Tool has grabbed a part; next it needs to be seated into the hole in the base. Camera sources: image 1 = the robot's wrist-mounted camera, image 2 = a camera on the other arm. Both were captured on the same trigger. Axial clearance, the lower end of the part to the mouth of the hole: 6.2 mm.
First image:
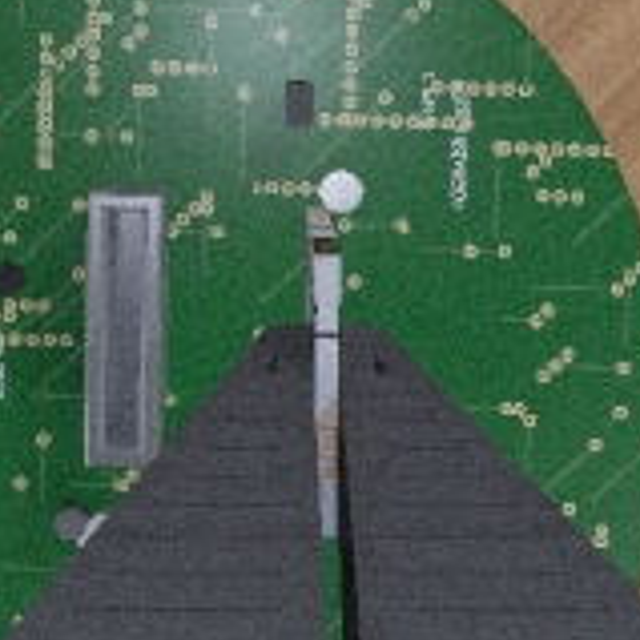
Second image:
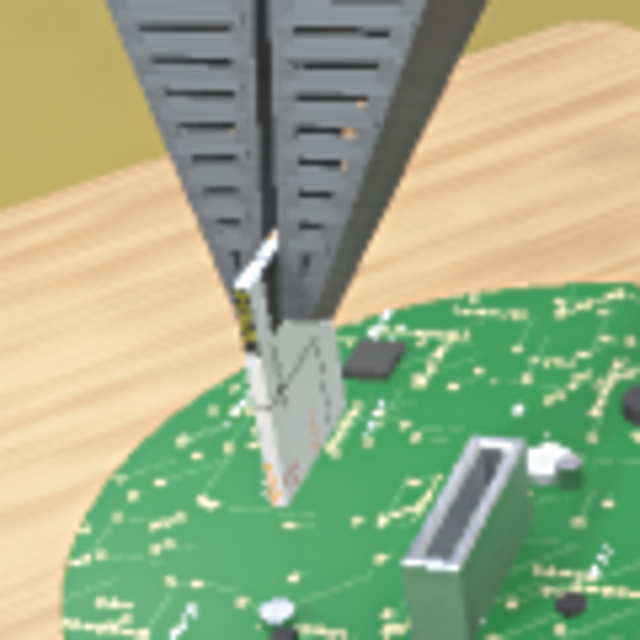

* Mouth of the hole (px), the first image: (122, 332)
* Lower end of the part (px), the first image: (316, 324)
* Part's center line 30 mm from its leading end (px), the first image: (326, 392)
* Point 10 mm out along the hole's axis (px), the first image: (113, 352)
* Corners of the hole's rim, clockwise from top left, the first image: (107, 212), (142, 213), (138, 450), (103, 449)
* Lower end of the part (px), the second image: (310, 455)
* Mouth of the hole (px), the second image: (465, 498)
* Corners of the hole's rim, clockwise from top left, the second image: (481, 443), (507, 446), (448, 556), (421, 553)
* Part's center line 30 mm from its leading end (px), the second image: (277, 254)
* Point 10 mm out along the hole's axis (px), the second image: (458, 434)
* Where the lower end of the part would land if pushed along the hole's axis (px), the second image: (316, 494)
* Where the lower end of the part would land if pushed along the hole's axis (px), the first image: (314, 313)
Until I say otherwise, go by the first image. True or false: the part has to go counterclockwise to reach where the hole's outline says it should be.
False.
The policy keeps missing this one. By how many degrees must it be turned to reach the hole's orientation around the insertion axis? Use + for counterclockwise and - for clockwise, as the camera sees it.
-1.7°
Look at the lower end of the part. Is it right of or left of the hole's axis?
Right
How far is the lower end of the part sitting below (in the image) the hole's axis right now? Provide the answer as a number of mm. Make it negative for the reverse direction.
-2
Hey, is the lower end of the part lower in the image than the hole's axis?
No
